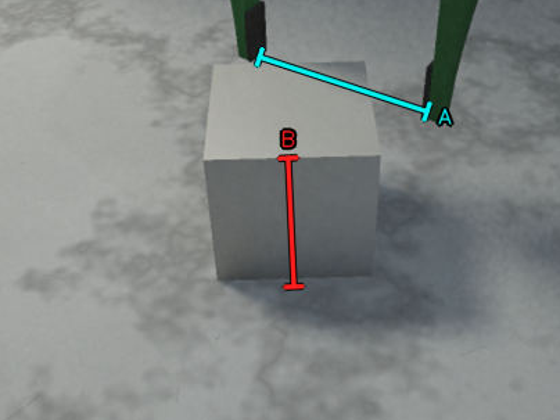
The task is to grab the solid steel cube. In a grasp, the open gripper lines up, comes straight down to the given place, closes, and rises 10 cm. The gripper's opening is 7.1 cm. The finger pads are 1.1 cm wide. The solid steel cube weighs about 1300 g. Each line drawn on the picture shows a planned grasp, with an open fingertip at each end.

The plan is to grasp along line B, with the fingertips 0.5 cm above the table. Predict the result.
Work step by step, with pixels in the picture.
Open fingertips: (288, 158) and (293, 286)
Way in: clear.
The fingers overlap it by 5.1 cm from their tips.
Width at the pads: 5.5 cm
Once gripped, the pads press on it head-on.
Weight: about 1300 g
Center of mass: (292, 169), 0.1 cm horizontally from the middle of where it's gripped
The pads can hold that.
Answer: It's held firmly, and lifts cleanly.
